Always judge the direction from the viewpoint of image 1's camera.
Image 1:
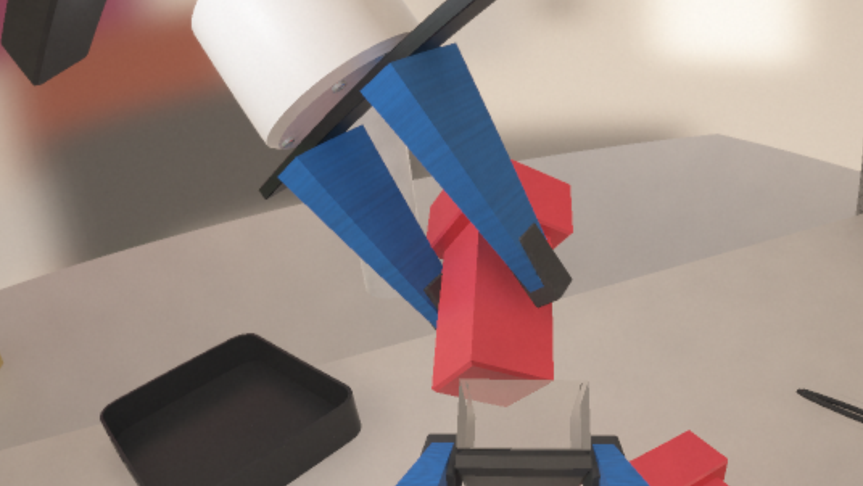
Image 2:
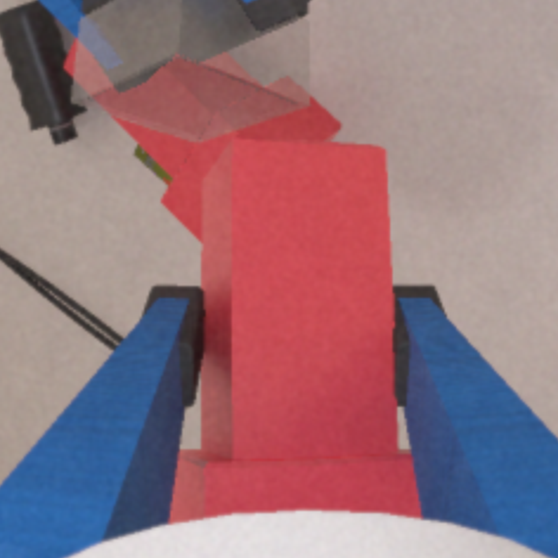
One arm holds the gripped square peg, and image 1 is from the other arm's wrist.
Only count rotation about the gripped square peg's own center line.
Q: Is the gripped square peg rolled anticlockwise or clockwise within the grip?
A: anticlockwise
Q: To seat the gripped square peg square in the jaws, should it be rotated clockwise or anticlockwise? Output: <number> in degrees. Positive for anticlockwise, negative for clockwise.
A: -16
